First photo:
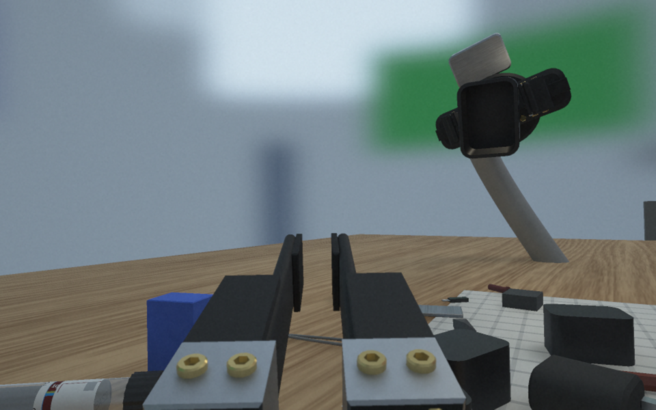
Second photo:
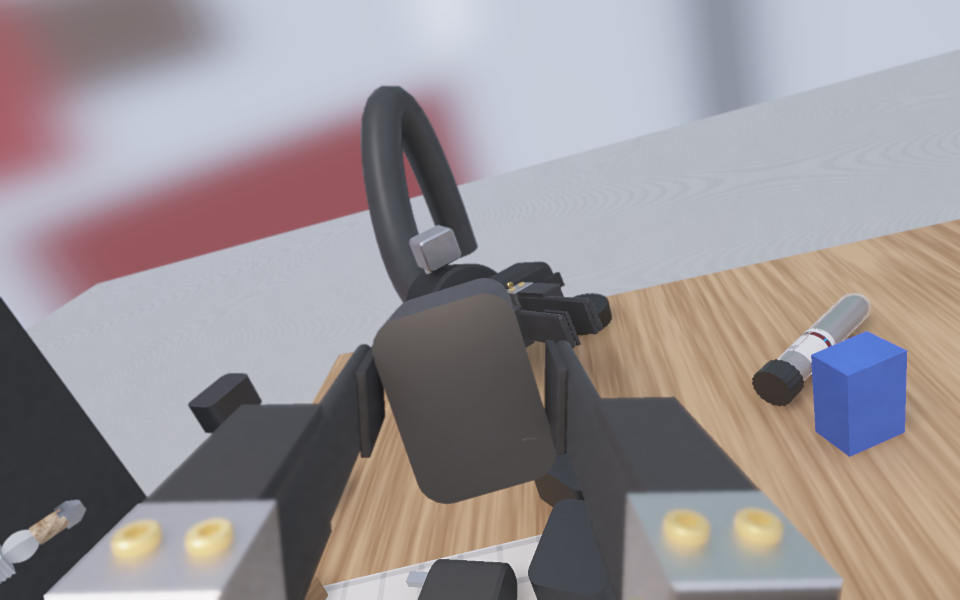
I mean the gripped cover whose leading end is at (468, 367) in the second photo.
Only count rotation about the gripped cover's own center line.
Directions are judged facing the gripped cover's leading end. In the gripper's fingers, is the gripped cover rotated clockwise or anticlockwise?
clockwise
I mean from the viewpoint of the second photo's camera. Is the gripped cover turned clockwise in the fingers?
no
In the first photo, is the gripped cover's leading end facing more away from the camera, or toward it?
toward
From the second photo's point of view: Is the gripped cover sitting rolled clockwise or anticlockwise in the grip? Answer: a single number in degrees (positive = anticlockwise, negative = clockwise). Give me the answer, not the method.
16
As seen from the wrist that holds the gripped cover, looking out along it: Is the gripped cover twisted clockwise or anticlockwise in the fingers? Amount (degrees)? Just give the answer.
anticlockwise, 16 degrees
